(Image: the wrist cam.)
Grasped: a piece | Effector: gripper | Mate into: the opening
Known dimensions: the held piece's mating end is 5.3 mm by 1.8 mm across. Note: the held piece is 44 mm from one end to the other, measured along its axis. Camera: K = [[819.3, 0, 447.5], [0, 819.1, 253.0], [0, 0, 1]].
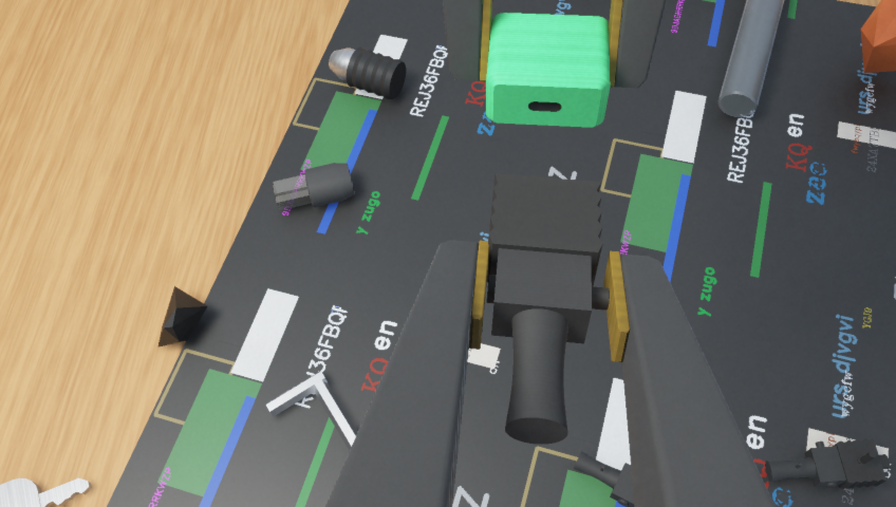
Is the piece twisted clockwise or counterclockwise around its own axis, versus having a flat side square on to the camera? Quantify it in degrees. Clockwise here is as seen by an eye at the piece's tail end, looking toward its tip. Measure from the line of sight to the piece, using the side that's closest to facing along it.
clockwise, 4°
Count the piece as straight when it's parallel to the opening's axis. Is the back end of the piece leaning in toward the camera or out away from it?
toward
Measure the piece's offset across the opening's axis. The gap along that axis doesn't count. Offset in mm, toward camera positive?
3.9 mm
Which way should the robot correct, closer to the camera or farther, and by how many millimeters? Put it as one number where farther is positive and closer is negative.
+3.9 mm
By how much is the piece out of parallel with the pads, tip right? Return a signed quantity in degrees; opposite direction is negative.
0
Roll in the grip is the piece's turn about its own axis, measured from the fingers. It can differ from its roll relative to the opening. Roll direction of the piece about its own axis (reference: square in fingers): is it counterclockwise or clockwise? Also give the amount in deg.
0°
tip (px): [545, 179]
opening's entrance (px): [544, 106]
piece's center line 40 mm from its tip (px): [537, 404]
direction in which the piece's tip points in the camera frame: [0.10, -0.74, 0.66]
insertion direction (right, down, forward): [0.09, -0.84, 0.54]
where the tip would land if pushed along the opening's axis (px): [548, 90]
